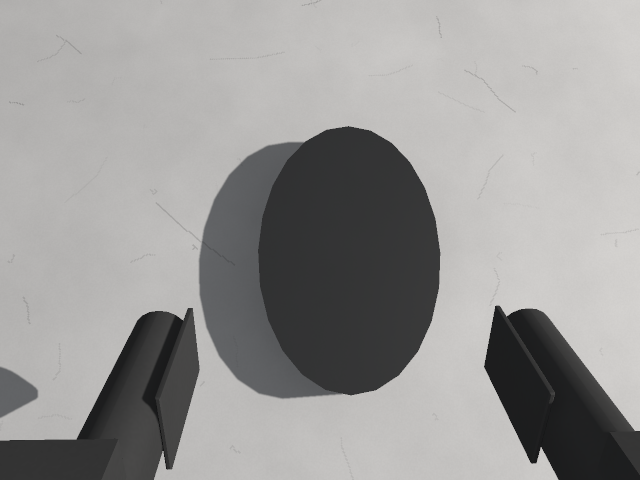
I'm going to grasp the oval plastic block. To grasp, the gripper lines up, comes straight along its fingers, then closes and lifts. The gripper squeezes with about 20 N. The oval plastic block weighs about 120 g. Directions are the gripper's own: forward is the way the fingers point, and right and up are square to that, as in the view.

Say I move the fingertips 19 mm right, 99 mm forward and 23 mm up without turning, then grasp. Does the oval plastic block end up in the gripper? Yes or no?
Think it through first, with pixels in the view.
Open fingertips: (283, 144) and (463, 144)
Their height above the table: 44 mm
Way in: clear.
Between the pads: nothing. They close 27 mm short of it.
Answer: No

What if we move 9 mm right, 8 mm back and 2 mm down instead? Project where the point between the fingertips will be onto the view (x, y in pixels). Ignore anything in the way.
(384, 366)

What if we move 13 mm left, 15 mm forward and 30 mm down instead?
(295, 389)

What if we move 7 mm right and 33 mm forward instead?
(358, 274)

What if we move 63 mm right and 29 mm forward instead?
(543, 279)

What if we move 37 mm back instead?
(358, 455)

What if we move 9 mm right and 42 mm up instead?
(392, 181)

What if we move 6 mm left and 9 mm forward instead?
(320, 317)

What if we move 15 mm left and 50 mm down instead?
(288, 479)
